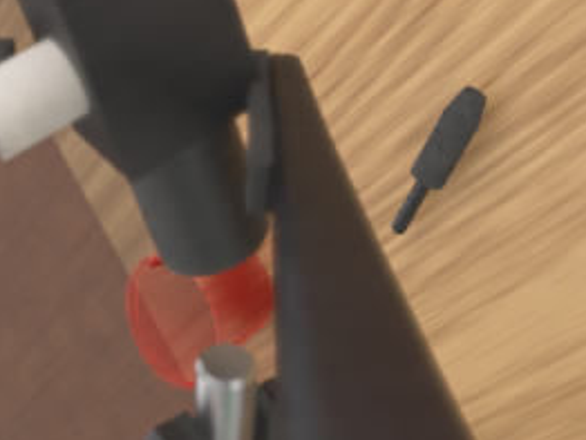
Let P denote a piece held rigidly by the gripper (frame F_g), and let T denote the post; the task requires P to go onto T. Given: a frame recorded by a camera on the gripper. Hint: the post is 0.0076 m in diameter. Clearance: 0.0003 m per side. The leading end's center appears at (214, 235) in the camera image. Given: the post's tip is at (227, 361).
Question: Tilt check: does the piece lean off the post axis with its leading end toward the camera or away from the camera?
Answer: Away
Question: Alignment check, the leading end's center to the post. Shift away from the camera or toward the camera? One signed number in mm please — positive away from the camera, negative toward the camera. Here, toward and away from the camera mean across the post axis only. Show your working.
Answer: Leading end at (214, 235), post at (227, 361)
Gap along the axis ≈ 13.1 mm
Pushed straight on, it lands at (211, 320)
Its miss has a component of 40.0 px away from the camera
Scale that way ≈ 5.81 px/mm
Offset = 40.0 / 5.81 = 6.9 mm
Answer: -6.9
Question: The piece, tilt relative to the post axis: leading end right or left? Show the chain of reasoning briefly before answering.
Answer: Leading end at (214, 235)
30 mm back along its center line: (135, 29)
If it were straight, that would be at (222, 12)
The difference has a component of 85.5 px left
At about 8.91 px/mm, that's 85.5 / 8.91 = 9.6 mm
Its rear end leans asin(9.6 / 30) = 19° that way, so its leading end points right
Answer: Right
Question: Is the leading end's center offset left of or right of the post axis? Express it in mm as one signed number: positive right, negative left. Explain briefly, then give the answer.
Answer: Leading end at (214, 235), post at (227, 361)
Gap along the axis ≈ 13.1 mm
Pushed straight on, it lands at (211, 320)
Its miss has a component of 16.6 px left
Scale that way ≈ 8.02 px/mm
Offset = 16.6 / 8.02 = 2.1 mm
Answer: -2.1
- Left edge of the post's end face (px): (201, 360)
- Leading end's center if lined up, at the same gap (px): (230, 272)
